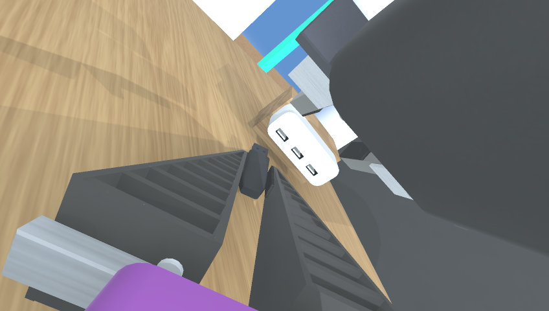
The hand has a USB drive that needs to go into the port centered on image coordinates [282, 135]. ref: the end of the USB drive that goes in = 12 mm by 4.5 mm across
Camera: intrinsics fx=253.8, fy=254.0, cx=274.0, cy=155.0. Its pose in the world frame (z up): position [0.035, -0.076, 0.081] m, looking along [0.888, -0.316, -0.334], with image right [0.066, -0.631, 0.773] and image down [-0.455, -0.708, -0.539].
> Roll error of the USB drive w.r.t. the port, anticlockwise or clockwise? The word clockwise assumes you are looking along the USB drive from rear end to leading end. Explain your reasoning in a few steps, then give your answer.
Across its leading end, its midline runs from (253, 144) to (267, 151)
Matched to the port, that would run from (255, 142) to (265, 153)
So it's rolled about 22° anticlockwise
Answer: anticlockwise
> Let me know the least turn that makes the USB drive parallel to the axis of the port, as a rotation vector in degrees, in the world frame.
[0, 5, -5]
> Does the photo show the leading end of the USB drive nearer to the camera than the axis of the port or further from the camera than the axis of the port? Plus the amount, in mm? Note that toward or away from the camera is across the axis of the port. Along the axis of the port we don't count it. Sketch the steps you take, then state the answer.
Leading end at (260, 148), port at (282, 135)
Gap along the axis ≈ 25.0 mm
Pushed straight in, it lands at (263, 135)
Its miss has a component of 3.7 px further from the camera
Scale that way ≈ 1.1 px/mm
Offset = 3.7 / 1.1 = 3.4 mm
Answer: 3.4 mm further
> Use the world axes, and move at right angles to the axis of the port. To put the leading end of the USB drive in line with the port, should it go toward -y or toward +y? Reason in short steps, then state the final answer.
Move to the right ≈ 15.1 mm, along [0.00, -0.76, 0.65]
Move further from the camera ≈ -3.3 mm, along [0.00, -0.65, -0.76]
y: 15.1 × -0.76 + -3.3 × -0.65 = -9.3 mm
Answer: -y
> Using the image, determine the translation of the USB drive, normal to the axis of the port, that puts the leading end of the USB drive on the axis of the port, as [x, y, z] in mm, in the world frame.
[0.0, -9.2, 12.4]
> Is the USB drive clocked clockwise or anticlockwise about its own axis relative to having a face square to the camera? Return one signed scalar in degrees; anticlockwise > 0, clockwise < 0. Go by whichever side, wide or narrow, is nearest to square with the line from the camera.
-16
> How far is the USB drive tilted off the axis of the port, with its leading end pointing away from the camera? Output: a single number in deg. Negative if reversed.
-7
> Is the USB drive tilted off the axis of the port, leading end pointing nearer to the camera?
yes
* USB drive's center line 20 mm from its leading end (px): (256, 163)
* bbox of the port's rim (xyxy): [275, 127, 289, 142]
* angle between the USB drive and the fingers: 20°
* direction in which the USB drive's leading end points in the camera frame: [0.08, -0.56, 0.82]
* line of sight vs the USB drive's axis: 34°
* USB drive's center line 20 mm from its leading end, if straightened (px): (256, 160)
